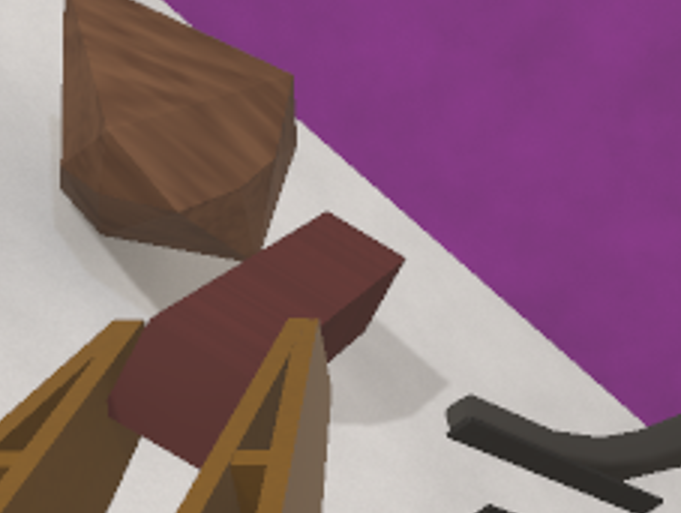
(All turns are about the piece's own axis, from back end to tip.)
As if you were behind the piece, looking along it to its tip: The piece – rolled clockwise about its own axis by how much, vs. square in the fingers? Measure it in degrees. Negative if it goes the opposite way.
32

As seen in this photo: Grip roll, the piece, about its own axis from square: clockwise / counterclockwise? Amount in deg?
clockwise, 32°

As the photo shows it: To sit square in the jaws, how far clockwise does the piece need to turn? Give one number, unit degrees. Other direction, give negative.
-32
